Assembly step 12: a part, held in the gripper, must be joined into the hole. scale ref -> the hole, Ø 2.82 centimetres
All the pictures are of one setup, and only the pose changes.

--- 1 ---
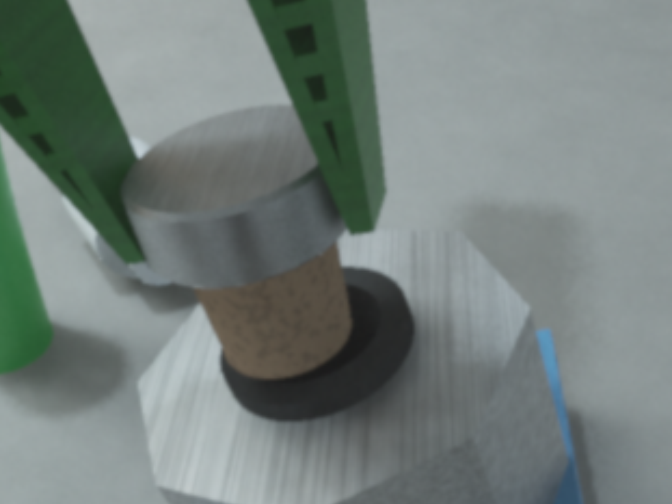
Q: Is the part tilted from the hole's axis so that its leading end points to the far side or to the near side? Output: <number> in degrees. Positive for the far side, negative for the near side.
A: -1
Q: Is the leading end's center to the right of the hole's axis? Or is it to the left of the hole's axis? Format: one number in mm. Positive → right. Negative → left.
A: -4.6
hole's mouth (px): [311, 330]

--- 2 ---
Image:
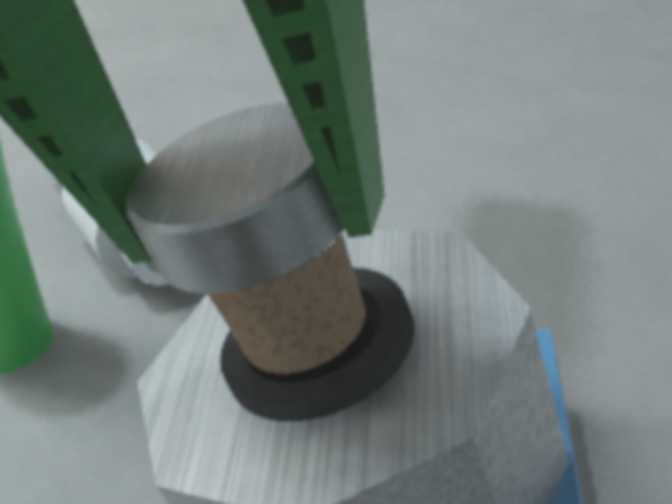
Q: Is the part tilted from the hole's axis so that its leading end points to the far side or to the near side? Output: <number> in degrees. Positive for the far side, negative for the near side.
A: 0
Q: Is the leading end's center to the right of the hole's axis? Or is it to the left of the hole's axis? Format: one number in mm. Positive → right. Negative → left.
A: -1.2
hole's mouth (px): [311, 330]

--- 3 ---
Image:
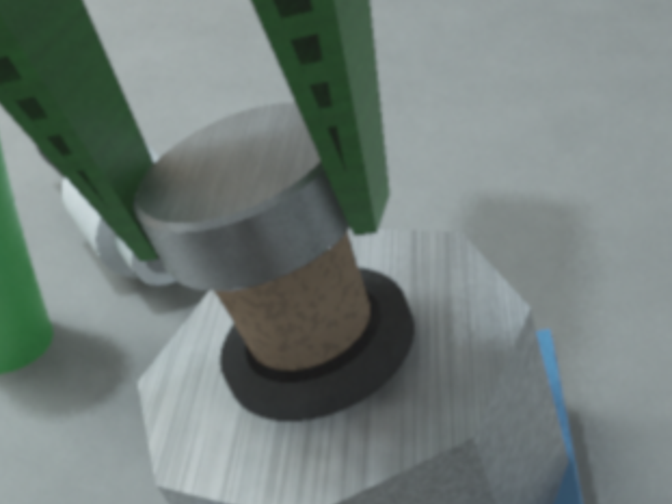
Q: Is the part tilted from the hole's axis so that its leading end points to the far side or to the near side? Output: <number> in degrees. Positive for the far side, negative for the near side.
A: 0
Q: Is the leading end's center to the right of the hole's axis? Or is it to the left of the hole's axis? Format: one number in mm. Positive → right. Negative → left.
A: 0.0
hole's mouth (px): [311, 330]

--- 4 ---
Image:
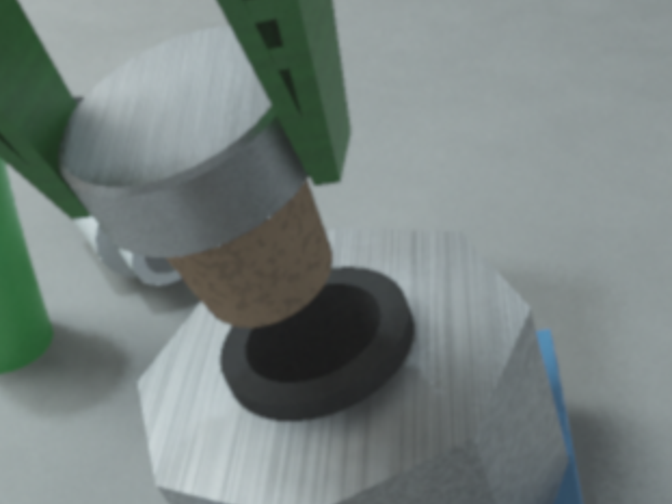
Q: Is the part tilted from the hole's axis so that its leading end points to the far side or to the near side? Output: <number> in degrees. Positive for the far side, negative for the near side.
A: 9
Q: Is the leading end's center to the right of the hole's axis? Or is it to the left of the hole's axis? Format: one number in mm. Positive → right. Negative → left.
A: -3.1
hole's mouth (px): [311, 330]

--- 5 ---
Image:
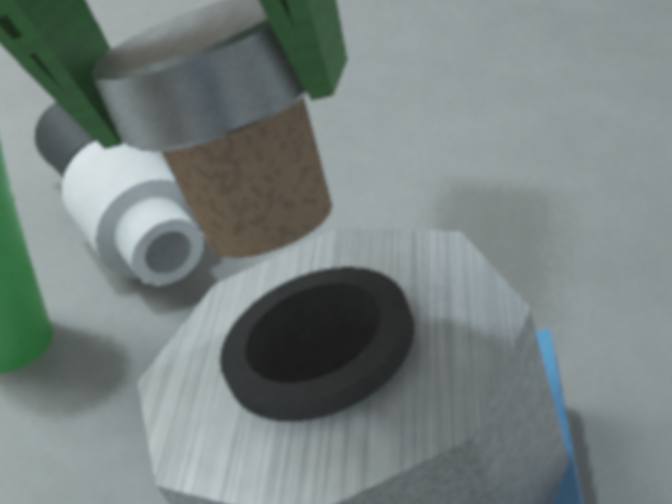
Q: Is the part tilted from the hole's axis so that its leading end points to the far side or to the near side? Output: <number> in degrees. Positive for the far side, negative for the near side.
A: -7
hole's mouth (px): [311, 330]
